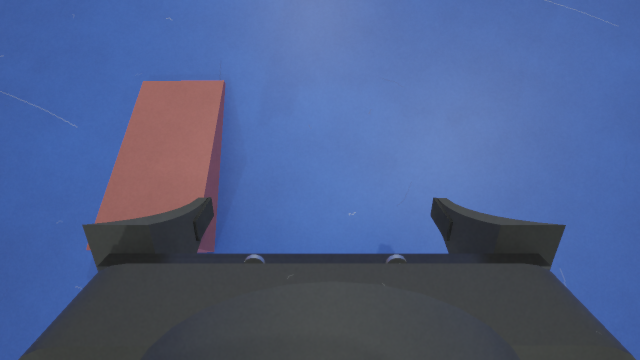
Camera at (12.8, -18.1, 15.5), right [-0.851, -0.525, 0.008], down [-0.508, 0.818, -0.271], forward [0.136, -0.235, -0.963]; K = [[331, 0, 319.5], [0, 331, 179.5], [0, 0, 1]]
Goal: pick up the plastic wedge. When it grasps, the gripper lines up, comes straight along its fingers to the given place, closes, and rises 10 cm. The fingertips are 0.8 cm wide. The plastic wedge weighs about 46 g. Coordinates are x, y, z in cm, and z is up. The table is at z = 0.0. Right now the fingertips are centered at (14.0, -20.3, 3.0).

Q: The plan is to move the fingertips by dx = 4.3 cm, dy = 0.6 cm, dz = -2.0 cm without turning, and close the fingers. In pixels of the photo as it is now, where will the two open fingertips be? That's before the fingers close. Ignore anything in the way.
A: (141, 177) and (325, 177)

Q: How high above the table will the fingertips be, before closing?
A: 1.0 cm

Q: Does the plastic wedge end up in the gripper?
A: No

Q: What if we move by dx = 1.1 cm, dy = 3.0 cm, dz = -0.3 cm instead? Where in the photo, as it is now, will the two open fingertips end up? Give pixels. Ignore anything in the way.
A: (144, 259) and (368, 259)

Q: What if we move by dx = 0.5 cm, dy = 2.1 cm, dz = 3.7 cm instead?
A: (106, 235) and (424, 235)

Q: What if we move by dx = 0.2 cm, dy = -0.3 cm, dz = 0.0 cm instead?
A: (213, 196) and (430, 197)

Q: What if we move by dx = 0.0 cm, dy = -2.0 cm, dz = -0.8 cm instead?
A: (246, 171) and (445, 171)

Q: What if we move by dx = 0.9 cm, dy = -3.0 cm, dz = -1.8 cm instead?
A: (248, 150) and (429, 151)

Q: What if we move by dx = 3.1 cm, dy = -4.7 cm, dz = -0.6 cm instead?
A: (224, 84) and (412, 85)
